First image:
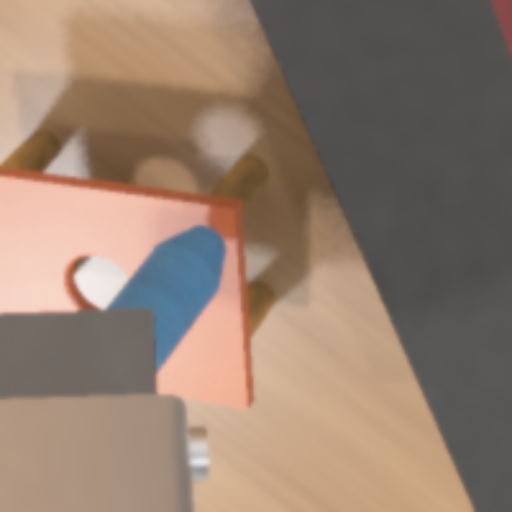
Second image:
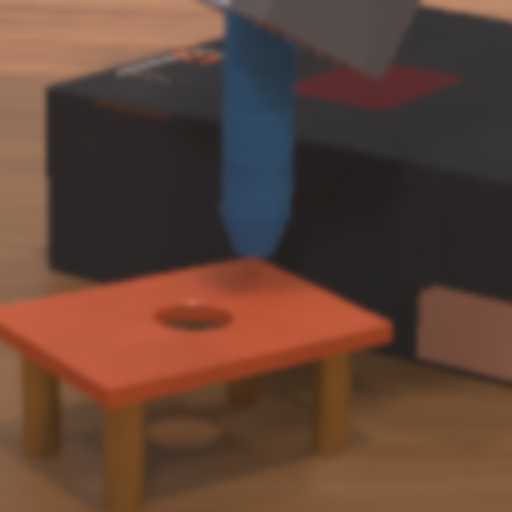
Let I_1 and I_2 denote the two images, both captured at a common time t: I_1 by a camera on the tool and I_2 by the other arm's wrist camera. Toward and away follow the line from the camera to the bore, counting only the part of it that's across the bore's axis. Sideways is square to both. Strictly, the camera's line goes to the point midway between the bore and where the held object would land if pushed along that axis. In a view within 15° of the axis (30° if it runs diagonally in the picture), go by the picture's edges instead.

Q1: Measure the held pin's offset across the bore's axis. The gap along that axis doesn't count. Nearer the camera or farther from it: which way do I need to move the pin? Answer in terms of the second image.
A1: Nearer the camera.
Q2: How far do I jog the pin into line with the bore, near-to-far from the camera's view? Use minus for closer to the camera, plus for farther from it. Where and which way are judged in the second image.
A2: -19.6 mm
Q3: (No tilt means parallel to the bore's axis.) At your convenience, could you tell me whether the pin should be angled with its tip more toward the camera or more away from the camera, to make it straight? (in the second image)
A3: Toward
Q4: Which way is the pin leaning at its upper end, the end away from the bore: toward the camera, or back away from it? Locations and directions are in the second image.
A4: Toward the camera
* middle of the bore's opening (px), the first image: (99, 289)
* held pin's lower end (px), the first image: (206, 243)
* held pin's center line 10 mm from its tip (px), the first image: (168, 292)
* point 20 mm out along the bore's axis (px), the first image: (29, 372)
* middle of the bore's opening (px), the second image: (194, 315)
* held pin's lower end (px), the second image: (254, 249)
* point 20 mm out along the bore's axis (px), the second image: (195, 167)
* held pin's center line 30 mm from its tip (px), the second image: (260, 44)
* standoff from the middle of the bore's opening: 0.0028 m
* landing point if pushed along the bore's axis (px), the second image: (254, 268)
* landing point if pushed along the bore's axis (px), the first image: (214, 232)
